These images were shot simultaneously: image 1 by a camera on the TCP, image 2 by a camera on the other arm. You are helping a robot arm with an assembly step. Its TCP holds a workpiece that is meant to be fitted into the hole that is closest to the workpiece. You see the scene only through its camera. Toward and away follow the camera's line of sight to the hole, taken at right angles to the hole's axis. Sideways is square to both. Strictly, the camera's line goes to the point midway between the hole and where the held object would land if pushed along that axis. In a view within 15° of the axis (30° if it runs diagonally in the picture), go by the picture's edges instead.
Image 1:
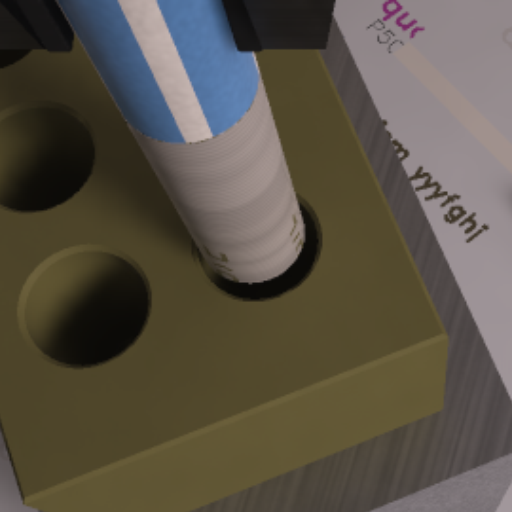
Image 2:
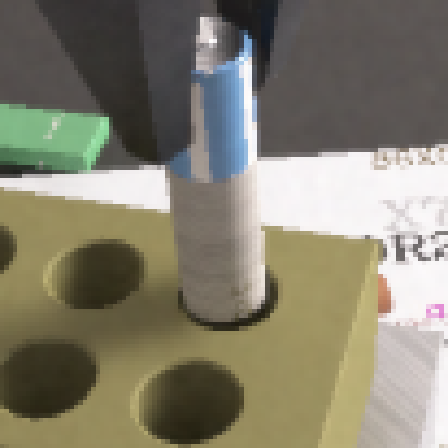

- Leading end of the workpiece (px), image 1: (252, 235)
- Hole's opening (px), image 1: (256, 240)
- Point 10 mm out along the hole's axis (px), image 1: (240, 200)
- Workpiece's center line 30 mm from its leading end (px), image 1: (188, 83)
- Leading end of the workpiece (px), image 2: (224, 292)
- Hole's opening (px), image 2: (229, 293)
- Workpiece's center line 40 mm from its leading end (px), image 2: (204, 101)
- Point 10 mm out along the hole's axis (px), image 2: (225, 250)
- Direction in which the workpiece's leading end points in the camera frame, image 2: [0.03, 0.69, 0.72]
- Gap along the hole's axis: 0.2 mm
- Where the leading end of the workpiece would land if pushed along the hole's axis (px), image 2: (224, 293)
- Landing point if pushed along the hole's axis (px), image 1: (252, 236)
